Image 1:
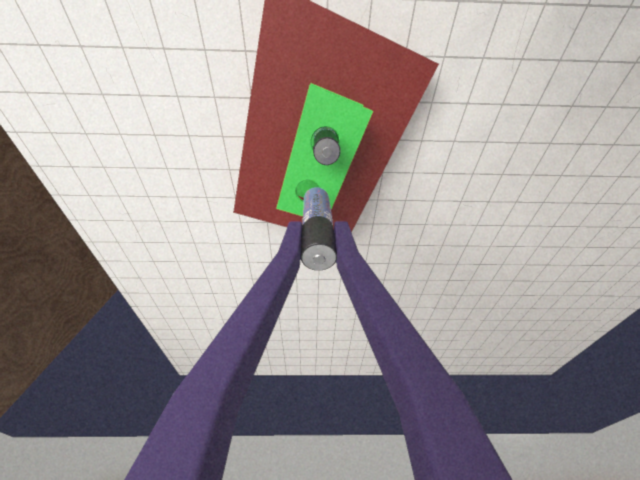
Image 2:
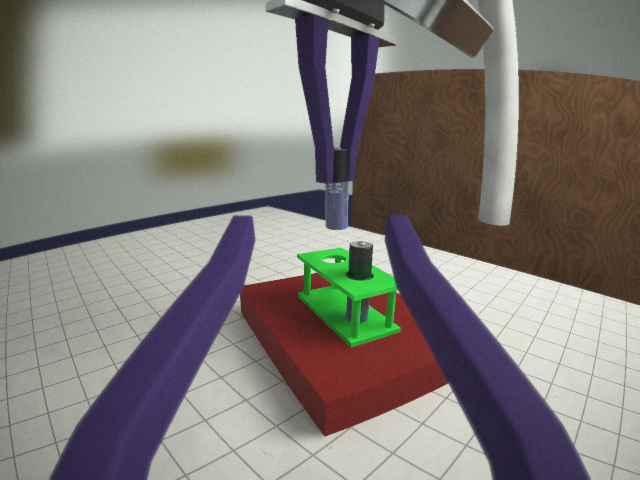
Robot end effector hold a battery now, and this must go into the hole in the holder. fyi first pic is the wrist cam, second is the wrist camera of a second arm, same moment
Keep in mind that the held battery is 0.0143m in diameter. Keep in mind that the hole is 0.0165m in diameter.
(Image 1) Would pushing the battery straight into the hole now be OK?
Not yet. Shift the battery 5.1 mm left and 7.1 mm to the far side. Then slide it straight in.
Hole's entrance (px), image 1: (308, 192)
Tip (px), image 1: (316, 199)
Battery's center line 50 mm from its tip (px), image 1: (319, 258)
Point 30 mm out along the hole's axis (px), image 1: (307, 214)
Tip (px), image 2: (336, 227)
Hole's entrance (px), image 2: (333, 258)
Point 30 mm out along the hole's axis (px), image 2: (334, 215)
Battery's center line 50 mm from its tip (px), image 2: (337, 149)
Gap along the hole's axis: 24.4 mm
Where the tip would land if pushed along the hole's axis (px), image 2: (335, 262)
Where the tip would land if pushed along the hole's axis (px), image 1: (316, 182)
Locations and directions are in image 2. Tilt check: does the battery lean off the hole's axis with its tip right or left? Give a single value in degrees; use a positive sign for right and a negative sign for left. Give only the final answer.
1
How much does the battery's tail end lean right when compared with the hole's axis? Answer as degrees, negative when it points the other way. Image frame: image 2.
-1
